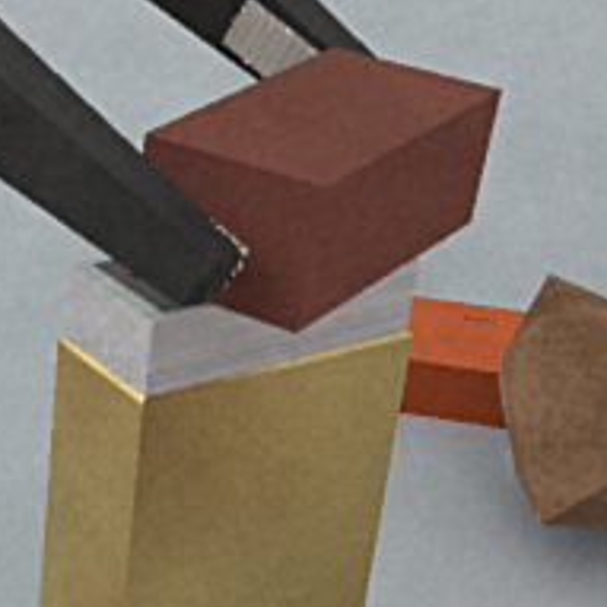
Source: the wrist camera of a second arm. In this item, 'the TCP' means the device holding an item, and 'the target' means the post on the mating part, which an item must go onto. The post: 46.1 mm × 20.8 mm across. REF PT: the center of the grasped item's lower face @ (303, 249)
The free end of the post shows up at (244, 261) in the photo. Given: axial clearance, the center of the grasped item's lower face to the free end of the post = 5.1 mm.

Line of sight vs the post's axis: 66 degrees
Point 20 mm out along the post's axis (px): (260, 130)
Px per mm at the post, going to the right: 7.1
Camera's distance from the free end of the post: 29.4 cm
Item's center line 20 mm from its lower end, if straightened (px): (322, 113)
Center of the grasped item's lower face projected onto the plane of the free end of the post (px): (299, 282)

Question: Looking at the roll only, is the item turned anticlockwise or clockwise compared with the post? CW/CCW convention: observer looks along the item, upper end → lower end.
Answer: Anticlockwise

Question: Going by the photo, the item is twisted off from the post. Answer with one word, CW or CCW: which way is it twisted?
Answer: CCW

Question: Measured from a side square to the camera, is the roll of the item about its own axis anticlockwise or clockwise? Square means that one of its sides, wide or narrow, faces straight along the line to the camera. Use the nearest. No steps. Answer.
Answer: Clockwise

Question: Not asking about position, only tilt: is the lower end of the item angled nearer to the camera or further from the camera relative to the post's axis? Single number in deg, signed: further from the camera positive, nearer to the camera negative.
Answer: -1

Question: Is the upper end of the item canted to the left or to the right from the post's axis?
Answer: Right

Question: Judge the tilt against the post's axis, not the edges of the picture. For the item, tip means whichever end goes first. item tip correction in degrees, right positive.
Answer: 2

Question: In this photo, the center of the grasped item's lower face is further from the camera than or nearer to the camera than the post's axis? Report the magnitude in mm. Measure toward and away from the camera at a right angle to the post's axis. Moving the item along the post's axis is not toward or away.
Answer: Nearer, 5.5 mm

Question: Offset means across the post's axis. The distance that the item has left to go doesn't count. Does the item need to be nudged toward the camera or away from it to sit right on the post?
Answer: Away from it

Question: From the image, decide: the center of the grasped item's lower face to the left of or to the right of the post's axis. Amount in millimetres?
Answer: Right, 8.0 mm

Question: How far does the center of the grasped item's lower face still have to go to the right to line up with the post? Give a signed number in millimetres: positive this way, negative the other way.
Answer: -8.0
